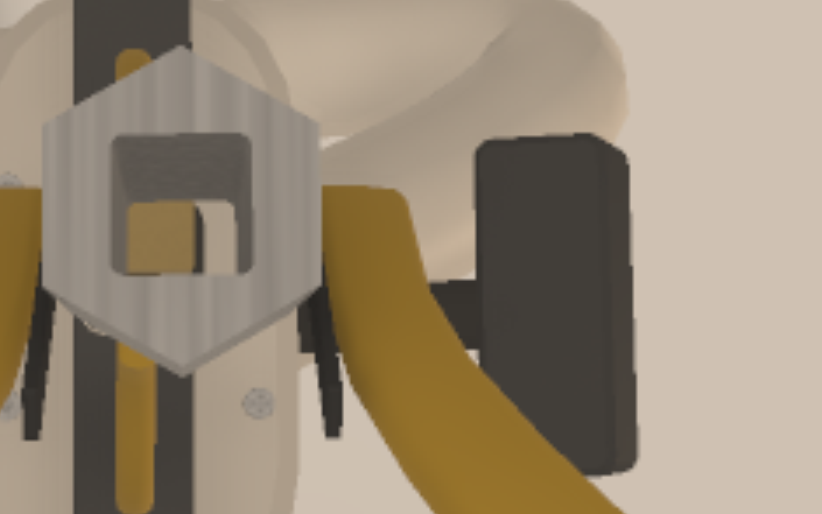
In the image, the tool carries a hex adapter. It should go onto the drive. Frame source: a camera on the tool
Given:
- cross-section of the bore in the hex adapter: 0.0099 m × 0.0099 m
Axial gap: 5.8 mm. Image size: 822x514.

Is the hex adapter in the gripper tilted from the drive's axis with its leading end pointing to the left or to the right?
right

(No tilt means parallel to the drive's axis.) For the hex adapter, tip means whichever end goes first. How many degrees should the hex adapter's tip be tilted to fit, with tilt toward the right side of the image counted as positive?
-2°

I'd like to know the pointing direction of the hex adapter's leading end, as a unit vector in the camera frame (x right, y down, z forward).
[-0.02, 0.13, 0.99]

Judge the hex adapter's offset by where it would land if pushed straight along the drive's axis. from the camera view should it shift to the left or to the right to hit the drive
to the left

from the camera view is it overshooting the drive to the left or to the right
to the right

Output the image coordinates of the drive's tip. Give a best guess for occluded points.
[143, 221]

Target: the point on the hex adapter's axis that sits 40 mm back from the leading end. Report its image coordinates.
[181, 211]

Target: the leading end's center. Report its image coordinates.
[181, 255]

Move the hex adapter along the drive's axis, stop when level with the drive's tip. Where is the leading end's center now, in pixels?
[180, 259]

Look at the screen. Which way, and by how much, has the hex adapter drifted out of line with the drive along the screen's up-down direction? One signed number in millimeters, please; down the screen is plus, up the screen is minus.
+3.6 mm

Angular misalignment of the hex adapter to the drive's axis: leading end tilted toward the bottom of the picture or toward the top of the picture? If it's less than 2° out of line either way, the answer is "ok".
ok

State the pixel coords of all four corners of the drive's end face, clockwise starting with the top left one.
[94, 172], [193, 171], [194, 271], [93, 271]
